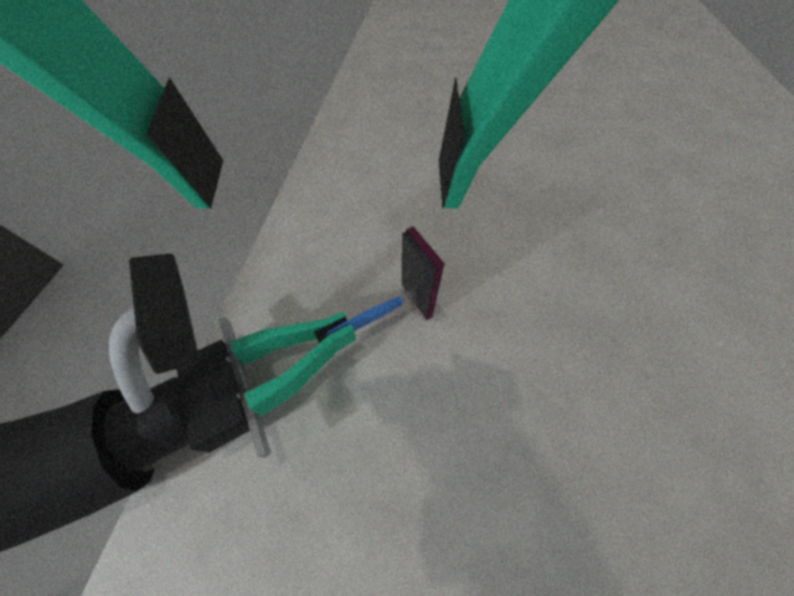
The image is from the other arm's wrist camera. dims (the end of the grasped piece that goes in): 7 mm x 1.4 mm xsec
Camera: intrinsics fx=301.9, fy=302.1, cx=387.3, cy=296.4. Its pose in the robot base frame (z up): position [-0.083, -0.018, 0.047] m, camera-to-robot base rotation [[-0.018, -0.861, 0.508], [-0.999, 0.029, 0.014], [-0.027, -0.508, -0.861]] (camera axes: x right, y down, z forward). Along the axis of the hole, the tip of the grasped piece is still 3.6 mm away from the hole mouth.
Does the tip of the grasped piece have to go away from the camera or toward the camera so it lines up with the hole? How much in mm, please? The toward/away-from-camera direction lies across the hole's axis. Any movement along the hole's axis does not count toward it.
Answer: Hard to tell from this view: probably between 7 mm toward and 11 mm away. I'd look again from closer, or from another side.

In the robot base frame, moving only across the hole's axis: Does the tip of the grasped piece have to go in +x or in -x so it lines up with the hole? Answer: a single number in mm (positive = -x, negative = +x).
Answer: 1

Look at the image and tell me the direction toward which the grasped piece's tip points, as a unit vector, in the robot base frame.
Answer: [0.48, -0.88, -0.02]

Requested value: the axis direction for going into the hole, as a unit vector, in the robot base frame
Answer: [0.48, -0.88, 0.00]

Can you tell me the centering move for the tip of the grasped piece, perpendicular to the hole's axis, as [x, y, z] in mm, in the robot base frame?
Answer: [-1.2, -0.7, -0.1]

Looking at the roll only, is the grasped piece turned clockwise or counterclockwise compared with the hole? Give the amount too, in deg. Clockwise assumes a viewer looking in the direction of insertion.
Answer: Can't tell exactly from this view: somewhere between 36 deg clockwise and 42 deg counterclockwise. A closer look or another angle would help.
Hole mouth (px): [409, 297]
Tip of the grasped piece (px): [405, 298]
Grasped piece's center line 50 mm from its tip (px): [358, 322]
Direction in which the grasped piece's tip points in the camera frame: [0.87, -0.43, 0.25]
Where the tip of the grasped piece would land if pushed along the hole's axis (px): [408, 296]
